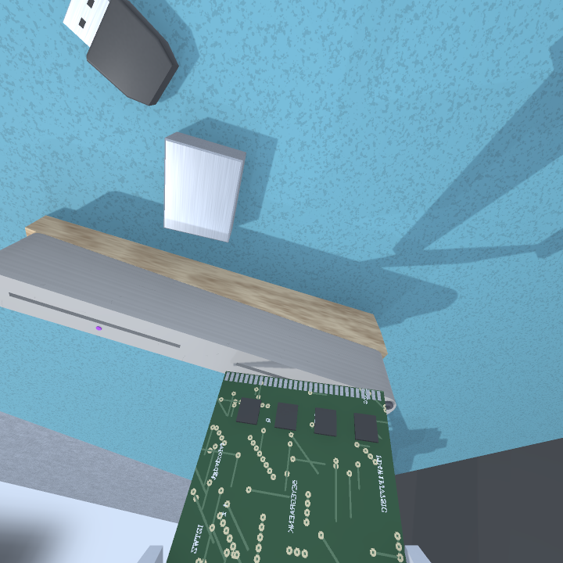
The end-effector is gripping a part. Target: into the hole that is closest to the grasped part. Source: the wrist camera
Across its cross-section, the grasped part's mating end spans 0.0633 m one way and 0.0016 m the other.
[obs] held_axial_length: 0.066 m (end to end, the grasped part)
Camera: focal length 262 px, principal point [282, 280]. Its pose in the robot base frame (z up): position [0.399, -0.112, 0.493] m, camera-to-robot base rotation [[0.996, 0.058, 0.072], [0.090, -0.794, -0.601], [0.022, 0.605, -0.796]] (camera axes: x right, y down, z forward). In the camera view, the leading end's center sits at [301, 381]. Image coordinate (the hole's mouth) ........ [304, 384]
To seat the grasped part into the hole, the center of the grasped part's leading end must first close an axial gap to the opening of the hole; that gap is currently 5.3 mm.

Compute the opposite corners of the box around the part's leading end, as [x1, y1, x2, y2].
[228, 371, 380, 392]

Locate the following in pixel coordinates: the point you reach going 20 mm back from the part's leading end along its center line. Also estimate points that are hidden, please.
[296, 436]

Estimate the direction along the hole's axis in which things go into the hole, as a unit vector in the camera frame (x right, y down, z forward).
[0.07, -0.57, 0.82]

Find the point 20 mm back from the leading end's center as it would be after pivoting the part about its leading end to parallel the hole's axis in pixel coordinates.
[301, 433]

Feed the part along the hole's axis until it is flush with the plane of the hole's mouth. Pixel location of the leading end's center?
[302, 370]

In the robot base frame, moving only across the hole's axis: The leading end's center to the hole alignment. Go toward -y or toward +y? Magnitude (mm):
10.2 mm -y

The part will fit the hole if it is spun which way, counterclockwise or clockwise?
clockwise

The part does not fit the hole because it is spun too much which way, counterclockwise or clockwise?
counterclockwise

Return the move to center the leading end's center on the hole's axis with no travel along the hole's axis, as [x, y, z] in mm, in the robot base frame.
[2.6, -10.2, 0.5]

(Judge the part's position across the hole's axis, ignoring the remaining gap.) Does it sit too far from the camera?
No.

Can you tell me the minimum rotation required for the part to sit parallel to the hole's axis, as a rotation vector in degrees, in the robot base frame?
[-10, 3, -1]

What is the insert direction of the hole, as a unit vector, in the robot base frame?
[0.09, -0.03, -1.00]

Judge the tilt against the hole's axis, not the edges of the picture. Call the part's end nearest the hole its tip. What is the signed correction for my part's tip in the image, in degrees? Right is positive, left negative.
-5°

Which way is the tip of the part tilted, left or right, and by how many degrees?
Right, 5 degrees

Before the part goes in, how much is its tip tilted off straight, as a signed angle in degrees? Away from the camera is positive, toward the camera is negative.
-9°

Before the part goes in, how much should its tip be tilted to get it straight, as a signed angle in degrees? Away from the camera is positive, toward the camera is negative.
+9°
